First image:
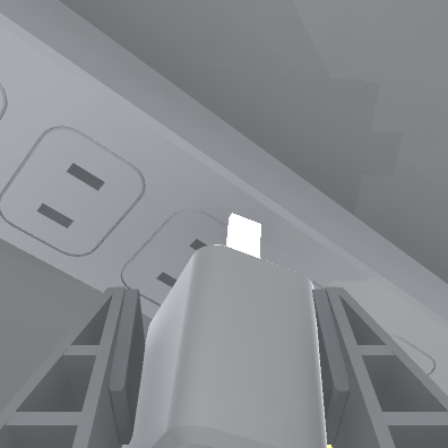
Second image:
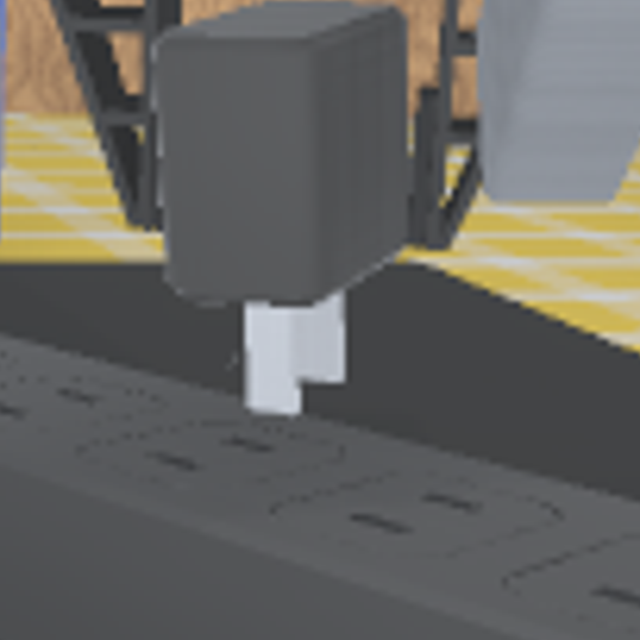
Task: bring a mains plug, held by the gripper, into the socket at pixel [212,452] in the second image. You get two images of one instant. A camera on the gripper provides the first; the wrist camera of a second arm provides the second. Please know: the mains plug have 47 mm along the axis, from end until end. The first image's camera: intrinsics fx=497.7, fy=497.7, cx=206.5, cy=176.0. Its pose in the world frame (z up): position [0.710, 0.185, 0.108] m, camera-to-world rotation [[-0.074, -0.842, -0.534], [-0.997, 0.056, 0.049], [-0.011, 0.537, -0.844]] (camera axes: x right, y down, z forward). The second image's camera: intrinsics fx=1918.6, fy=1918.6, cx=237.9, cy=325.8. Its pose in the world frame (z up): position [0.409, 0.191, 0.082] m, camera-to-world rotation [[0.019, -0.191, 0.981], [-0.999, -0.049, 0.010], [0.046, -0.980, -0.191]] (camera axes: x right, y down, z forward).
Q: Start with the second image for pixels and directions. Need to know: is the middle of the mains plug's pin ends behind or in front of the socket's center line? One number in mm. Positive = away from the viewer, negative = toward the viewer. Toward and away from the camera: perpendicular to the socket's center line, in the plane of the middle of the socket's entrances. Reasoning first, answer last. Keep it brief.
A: The second image: tip at (298,396), socket at (212,452)
The first image: tip at (231,239), socket at (189,266)
Let g be the gap along the axis, d the offset away from the second image's camera, and s the offset to the right in the second image
s ≈ 10.1 mm
In the second image it looks 7.5 mm out along the axis: 0.97 g + 0.26 d - 0.01 s = 7.5
In the first image it looks -6.2 mm out along the axis: 0.68 g - 0.73 d - 0.1 s = -6.2
Solving: g = 4.7 mm, d = 11.5 mm
Answer: 11.5
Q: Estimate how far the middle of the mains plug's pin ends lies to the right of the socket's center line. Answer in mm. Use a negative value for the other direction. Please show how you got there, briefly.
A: Tip at (298,396), socket at (212,452)
Gap along the axis ≈ 4.8 mm
Pushed straight in, it lands at (296,433)
Its miss has a component of 82.5 px to the right
Scale that way ≈ 8.13 px/mm
Offset = 82.5 / 8.13 = 10.1 mm
Answer: 10.1
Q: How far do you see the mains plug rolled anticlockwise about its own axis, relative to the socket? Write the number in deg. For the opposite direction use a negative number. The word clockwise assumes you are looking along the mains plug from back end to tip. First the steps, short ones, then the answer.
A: Across its tip, its midline runs from (276,393) to (321,399)
Matched to the socket, that would run from (279,391) to (317,401)
So it's rolled about 15° anticlockwise
Answer: 15
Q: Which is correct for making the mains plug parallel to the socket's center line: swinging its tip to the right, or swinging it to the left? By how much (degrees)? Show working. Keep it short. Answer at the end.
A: Tip at (298,396)
30 mm back along its center line: (288,162)
If it were straight, that would be at (311,158)
The difference has a component of 23.1 px to the left
At about 8.22 px/mm, that's 23.1 / 8.22 = 2.8 mm
Its back end leans asin(2.8 / 30) = 5° that way, so its tip points to the right
Answer: left, 5°
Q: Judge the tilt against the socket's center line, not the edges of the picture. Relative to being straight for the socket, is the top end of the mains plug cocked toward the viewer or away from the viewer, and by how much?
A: Toward the viewer, 6°
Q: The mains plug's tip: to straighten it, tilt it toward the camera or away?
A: Toward, by 6°.
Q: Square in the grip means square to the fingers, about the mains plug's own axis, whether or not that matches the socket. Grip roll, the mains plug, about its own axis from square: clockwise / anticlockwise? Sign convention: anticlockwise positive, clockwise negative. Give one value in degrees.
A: -23
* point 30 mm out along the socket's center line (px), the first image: (181,383)
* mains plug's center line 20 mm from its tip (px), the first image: (224,321)
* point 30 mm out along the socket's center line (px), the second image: (224,204)
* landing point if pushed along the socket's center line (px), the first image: (230,224)
